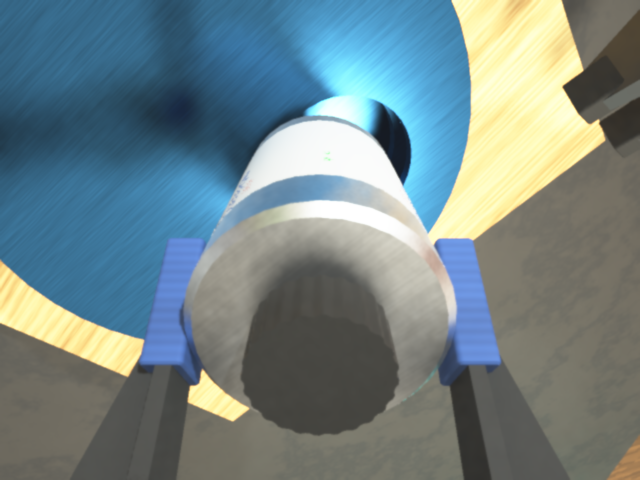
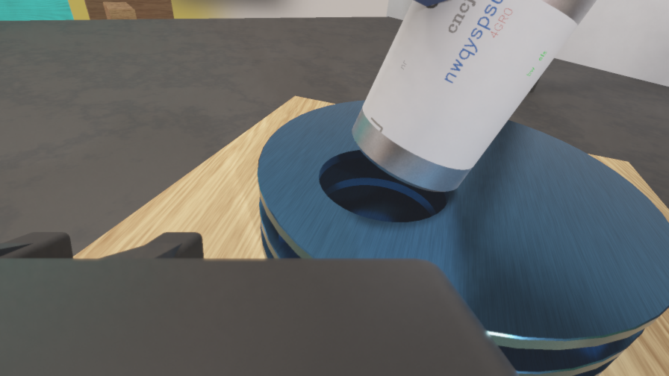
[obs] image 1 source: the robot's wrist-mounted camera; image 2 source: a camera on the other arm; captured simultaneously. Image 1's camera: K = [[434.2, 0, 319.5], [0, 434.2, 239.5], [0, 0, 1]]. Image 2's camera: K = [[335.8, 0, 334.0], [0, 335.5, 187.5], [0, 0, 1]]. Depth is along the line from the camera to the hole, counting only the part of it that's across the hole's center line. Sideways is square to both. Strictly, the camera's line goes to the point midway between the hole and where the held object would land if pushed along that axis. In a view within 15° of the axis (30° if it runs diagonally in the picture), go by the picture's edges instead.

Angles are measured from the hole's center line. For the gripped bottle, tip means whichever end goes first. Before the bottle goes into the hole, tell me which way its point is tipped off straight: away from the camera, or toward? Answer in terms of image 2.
Toward

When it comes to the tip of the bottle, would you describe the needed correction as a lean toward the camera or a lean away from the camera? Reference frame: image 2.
Away

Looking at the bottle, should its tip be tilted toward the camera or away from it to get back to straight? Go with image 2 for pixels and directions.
away

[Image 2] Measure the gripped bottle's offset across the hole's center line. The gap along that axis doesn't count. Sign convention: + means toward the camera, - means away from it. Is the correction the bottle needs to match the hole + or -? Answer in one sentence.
The correction is +.

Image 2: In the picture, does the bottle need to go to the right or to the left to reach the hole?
It needs to go to the left.

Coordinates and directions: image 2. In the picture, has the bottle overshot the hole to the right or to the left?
It has overshot to the right.

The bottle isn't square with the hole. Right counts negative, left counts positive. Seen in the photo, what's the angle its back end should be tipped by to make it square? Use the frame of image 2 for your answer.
17°

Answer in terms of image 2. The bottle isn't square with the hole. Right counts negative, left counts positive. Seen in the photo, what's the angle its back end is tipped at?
-17°

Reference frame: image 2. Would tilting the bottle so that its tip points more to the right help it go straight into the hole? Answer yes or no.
yes
